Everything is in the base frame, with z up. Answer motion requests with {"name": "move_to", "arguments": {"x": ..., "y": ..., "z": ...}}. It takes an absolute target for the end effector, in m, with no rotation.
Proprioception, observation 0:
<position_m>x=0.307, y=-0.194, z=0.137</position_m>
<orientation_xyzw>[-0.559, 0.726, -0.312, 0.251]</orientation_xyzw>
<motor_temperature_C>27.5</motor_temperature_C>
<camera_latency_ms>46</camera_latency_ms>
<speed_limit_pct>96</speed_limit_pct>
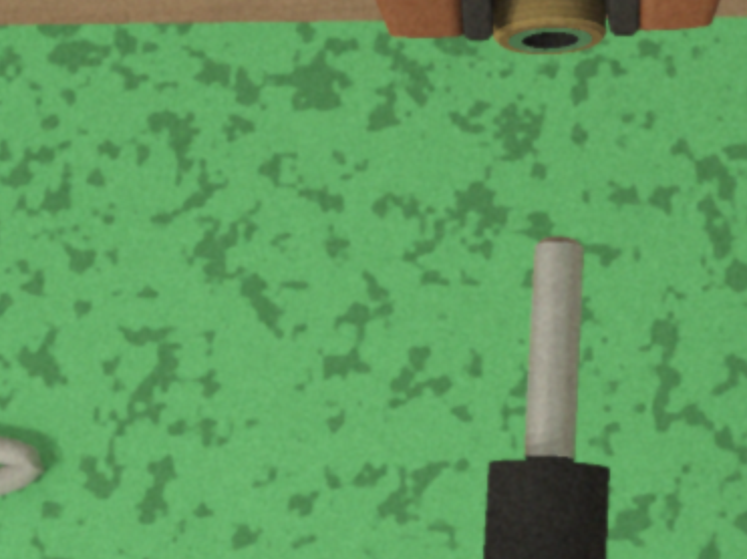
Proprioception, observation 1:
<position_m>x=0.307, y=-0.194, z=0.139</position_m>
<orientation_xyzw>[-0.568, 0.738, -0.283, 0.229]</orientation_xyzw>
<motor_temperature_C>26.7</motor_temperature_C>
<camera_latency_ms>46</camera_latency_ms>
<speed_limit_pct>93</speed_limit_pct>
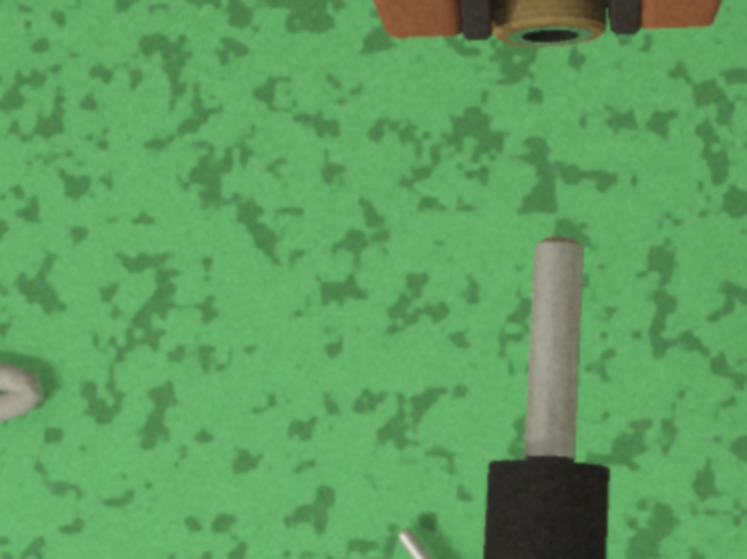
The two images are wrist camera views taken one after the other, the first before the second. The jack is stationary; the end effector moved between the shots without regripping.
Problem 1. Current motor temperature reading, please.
26.7 C
